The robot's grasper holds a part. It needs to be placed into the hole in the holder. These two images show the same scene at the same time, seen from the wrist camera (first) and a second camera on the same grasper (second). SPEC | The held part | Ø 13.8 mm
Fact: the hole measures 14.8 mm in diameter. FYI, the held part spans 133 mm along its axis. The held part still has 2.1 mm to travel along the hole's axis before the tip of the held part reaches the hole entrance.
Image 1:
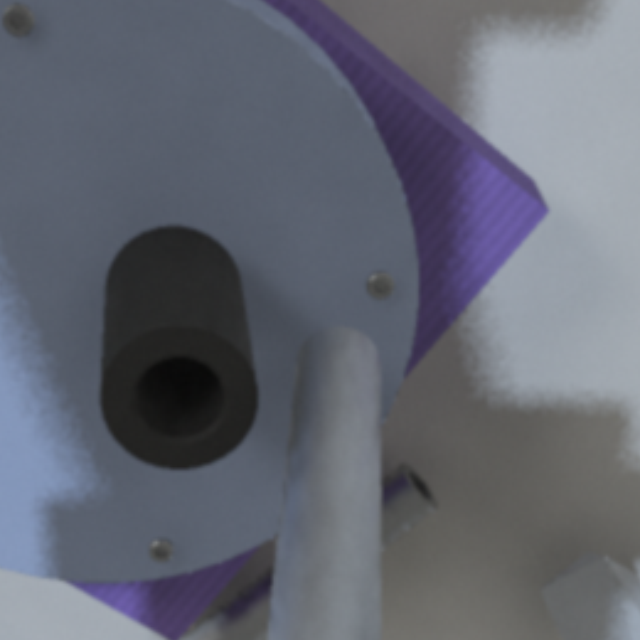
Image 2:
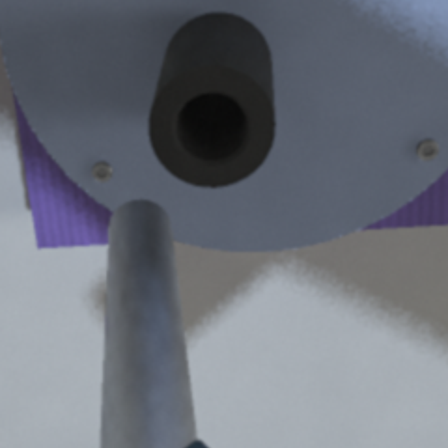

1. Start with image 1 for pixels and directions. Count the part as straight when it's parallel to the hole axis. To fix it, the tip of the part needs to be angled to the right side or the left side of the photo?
It needs to be angled to the left side.
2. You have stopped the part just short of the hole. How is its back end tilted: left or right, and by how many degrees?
Left, 8°
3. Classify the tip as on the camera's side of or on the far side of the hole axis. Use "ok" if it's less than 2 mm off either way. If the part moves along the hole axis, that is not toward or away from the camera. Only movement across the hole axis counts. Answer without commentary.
Camera's side
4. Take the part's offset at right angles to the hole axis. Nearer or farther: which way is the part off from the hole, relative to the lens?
Nearer
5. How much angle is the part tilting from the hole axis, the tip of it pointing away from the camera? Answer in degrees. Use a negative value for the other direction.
1
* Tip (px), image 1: [338, 365]
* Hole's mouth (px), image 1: [179, 400]
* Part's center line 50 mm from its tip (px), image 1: [330, 520]
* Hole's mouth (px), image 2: [211, 128]
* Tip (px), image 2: [140, 229]
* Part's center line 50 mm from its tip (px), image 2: [143, 320]
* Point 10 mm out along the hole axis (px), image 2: [209, 144]
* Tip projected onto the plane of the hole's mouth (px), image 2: [141, 225]
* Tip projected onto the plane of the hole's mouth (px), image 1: [336, 360]
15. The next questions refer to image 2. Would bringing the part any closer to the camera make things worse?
No
